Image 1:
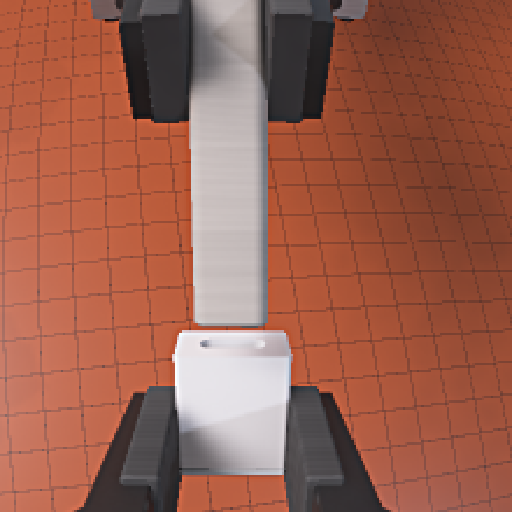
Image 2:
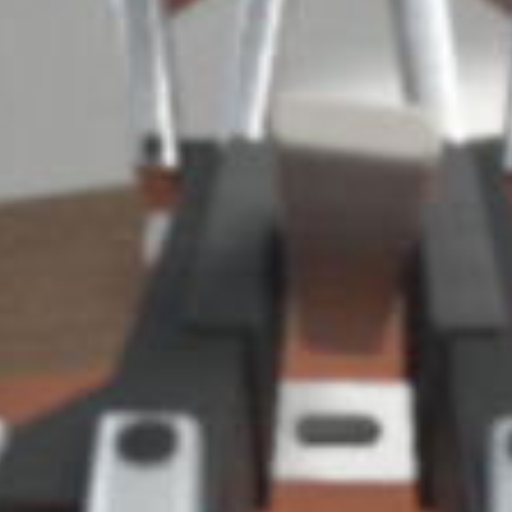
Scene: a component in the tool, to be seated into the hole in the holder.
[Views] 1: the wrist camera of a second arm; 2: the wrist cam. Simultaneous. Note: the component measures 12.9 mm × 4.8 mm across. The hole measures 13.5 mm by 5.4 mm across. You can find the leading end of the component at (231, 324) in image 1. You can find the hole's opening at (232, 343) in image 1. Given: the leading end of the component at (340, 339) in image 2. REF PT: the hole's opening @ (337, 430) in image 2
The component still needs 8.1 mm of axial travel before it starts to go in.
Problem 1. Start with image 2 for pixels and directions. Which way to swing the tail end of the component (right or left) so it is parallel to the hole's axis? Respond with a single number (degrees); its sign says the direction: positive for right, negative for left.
-1

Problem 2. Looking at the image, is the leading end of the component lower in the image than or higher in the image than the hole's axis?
higher

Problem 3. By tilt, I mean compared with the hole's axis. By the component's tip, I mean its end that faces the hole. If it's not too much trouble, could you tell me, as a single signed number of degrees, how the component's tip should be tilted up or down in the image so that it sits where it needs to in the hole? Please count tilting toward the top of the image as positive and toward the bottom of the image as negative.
-4°

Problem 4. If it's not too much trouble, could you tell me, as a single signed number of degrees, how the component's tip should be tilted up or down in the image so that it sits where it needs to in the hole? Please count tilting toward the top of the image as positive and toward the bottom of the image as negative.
-4°

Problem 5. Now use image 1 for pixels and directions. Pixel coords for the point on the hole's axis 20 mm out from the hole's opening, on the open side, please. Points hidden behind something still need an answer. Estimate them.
(232, 245)

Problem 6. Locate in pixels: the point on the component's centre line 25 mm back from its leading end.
(229, 181)

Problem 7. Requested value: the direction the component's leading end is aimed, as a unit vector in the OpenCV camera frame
[0.01, 0.93, 0.37]

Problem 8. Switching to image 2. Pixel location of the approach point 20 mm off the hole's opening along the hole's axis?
(337, 406)

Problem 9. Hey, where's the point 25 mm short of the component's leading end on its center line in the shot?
(342, 305)

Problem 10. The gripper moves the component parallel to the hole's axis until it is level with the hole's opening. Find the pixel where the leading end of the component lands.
(340, 352)

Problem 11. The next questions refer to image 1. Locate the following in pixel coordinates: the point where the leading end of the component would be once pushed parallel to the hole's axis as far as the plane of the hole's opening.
(231, 367)

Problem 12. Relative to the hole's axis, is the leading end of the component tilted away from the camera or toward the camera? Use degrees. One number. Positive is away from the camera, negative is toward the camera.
-4

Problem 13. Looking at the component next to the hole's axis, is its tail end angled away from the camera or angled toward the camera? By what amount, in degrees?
4° away
